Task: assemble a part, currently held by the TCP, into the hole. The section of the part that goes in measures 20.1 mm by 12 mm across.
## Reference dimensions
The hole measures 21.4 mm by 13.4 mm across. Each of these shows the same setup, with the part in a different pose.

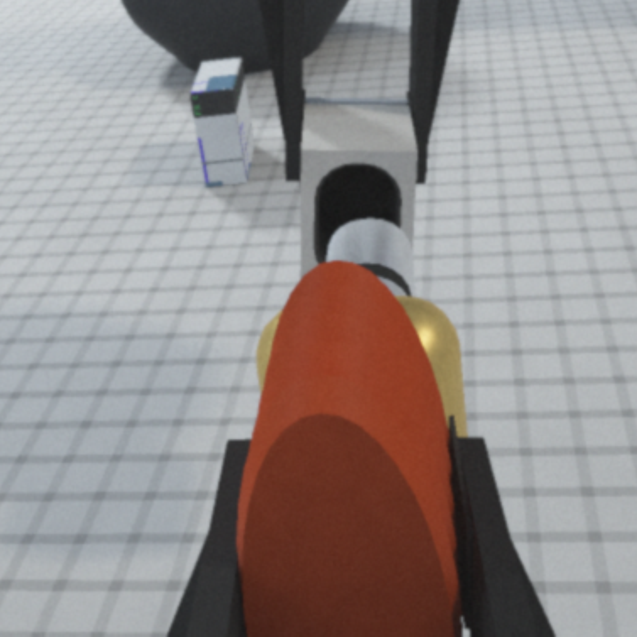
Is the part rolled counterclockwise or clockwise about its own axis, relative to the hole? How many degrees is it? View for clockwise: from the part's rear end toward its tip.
Counterclockwise, 7.2 deg

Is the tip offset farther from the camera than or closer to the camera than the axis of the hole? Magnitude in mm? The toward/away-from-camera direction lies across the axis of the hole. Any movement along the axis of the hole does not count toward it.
Closer, 5.3 mm

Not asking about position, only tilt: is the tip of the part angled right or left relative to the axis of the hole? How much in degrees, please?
Right, 4.0 deg

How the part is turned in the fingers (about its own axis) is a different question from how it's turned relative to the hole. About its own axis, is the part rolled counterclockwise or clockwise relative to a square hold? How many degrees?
Counterclockwise, 5.4 deg

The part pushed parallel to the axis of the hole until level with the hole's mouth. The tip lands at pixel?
(367, 195)

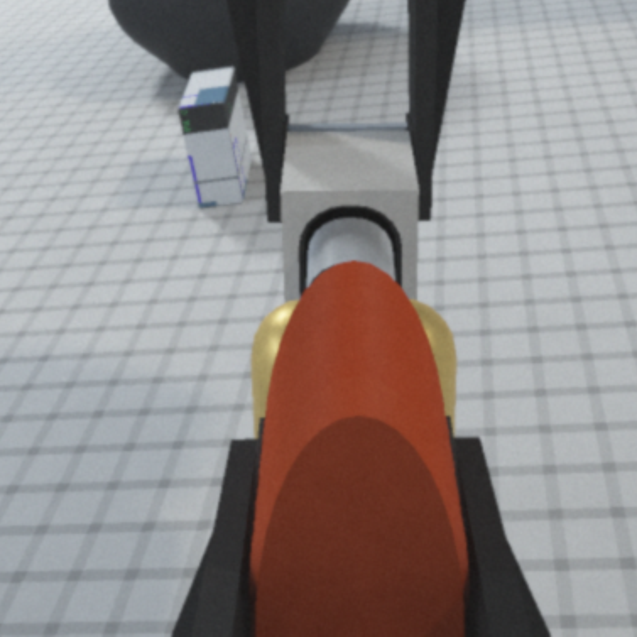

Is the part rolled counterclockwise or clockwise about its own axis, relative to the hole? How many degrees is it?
0.0 deg

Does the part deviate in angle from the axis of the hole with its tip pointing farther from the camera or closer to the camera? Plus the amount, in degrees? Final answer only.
0.0 deg

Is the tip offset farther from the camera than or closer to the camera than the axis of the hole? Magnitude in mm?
0.0 mm

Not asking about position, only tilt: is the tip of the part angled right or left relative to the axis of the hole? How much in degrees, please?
0.0 deg

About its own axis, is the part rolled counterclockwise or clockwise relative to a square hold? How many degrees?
0.0 deg

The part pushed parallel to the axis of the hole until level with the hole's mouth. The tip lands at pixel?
(350, 276)

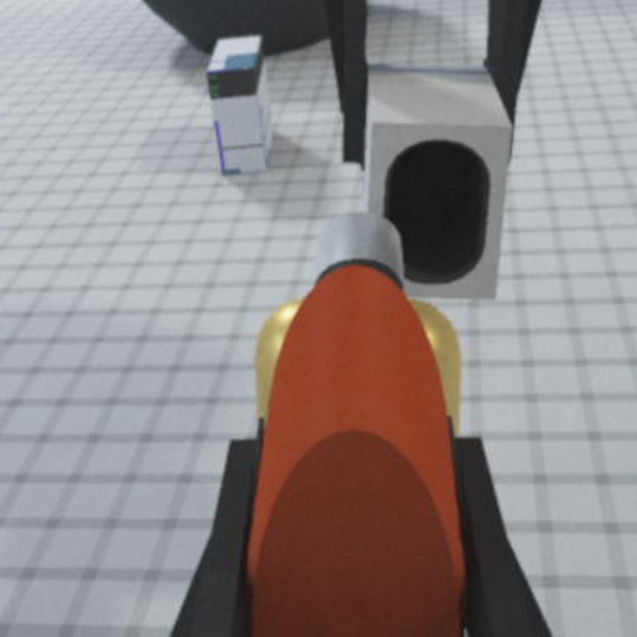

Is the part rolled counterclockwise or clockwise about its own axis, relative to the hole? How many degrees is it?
Counterclockwise, 2.7 deg

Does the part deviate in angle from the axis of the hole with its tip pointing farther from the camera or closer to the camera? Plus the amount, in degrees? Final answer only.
Closer, 1.6 deg

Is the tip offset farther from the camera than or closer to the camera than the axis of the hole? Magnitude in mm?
Farther, 7.4 mm

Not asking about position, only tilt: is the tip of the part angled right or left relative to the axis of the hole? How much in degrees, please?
Right, 1.8 deg

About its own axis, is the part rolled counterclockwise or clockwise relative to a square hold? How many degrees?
0.0 deg

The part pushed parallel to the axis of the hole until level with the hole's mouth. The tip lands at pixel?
(359, 268)

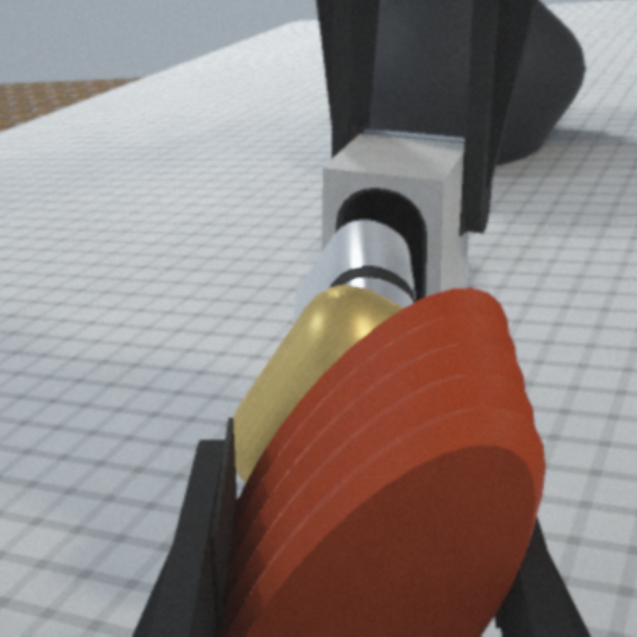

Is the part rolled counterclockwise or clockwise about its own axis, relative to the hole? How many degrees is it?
Clockwise, 31.8 deg

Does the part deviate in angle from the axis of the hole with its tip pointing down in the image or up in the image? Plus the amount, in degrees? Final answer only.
Up, 7.9 deg

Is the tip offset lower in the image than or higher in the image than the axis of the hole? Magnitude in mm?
Higher, 2.1 mm

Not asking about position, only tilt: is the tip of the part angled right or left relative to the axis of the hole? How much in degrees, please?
Left, 17.7 deg

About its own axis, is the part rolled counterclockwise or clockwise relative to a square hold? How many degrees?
Clockwise, 31.8 deg

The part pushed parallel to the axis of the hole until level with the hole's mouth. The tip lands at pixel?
(375, 244)

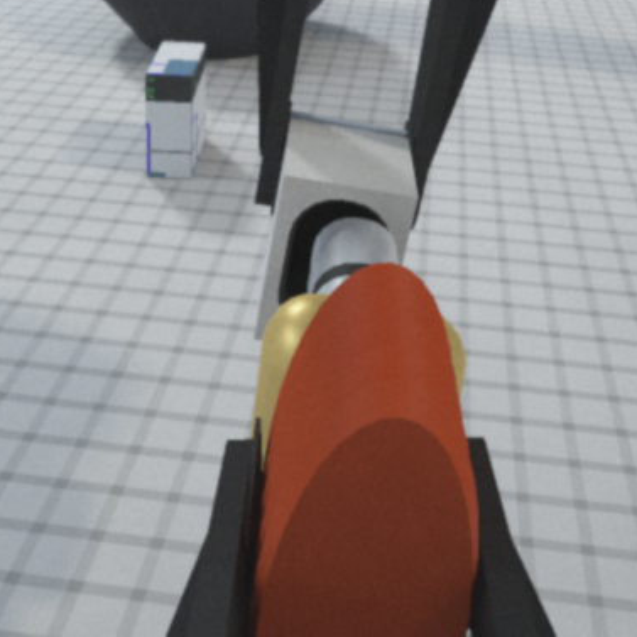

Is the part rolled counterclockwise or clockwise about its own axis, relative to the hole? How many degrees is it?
Counterclockwise, 2.8 deg

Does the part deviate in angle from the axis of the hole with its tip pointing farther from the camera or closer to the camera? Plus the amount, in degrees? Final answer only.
0.0 deg

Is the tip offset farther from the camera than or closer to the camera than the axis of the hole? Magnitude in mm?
Farther, 0.2 mm

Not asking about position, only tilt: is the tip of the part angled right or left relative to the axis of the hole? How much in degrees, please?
0.0 deg

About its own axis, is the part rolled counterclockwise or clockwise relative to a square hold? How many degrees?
Clockwise, 8.3 deg

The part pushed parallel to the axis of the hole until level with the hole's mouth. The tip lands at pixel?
(350, 271)

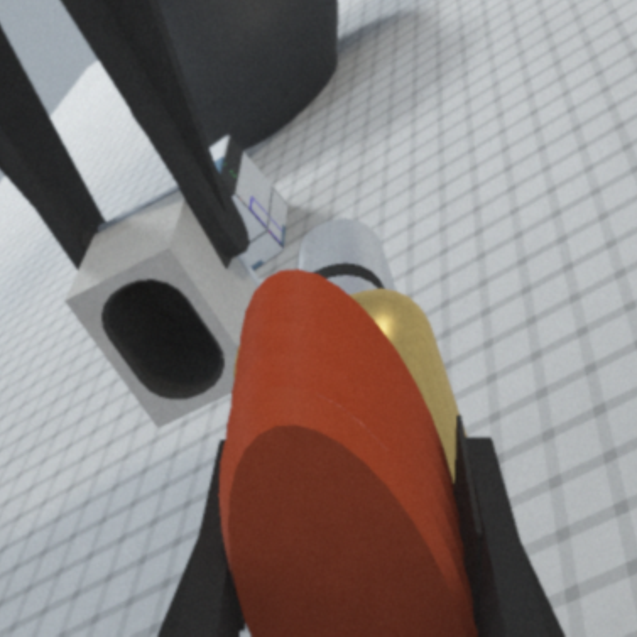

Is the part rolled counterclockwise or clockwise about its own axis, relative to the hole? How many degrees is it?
Clockwise, 12.1 deg

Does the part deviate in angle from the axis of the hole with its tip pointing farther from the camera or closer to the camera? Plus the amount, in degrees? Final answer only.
0.0 deg

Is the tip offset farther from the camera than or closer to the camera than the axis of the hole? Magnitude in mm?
Closer, 21.4 mm

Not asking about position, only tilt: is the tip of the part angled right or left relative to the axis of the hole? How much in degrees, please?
0.0 deg

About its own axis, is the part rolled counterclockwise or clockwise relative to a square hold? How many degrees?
Counterclockwise, 16.4 deg

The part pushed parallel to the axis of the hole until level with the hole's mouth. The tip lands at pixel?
(349, 244)

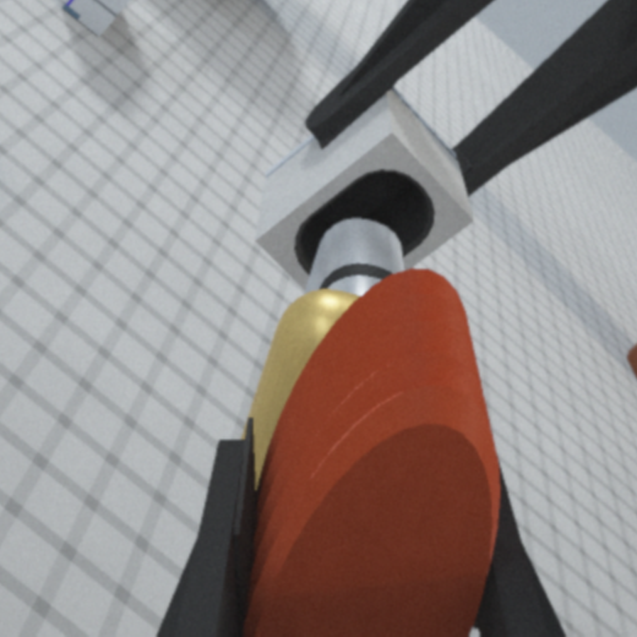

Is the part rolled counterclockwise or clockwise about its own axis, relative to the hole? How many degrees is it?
Counterclockwise, 32.5 deg

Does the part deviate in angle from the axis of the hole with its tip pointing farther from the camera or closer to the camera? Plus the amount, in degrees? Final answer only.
0.0 deg

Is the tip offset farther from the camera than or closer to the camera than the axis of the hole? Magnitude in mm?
Farther, 2.4 mm

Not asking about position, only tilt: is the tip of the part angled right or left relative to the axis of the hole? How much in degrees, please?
0.0 deg

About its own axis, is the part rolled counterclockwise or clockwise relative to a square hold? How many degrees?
Clockwise, 17.2 deg

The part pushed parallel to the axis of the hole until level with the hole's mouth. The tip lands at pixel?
(350, 245)

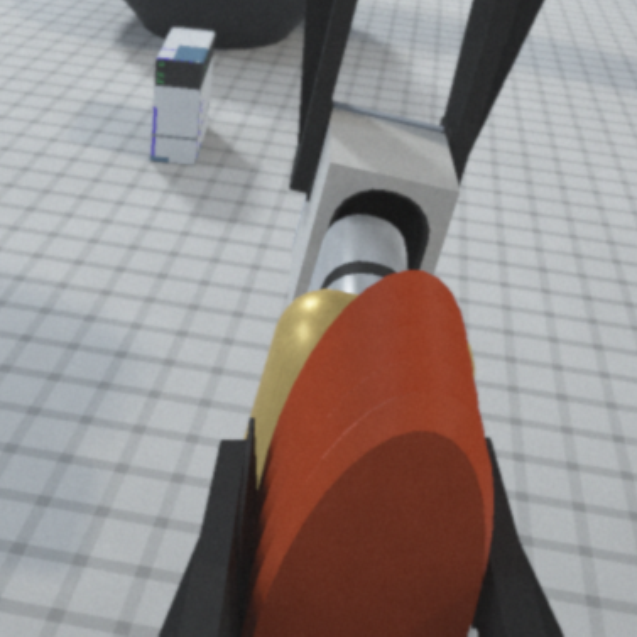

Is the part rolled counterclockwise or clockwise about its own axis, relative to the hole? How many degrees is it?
Clockwise, 0.6 deg

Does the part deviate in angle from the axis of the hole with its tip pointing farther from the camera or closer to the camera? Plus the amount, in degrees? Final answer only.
Closer, 0.9 deg

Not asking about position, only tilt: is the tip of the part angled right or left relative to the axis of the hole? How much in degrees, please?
Right, 0.9 deg

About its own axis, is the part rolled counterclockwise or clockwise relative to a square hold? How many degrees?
Clockwise, 15.5 deg

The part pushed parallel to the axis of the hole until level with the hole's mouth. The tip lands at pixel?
(354, 259)
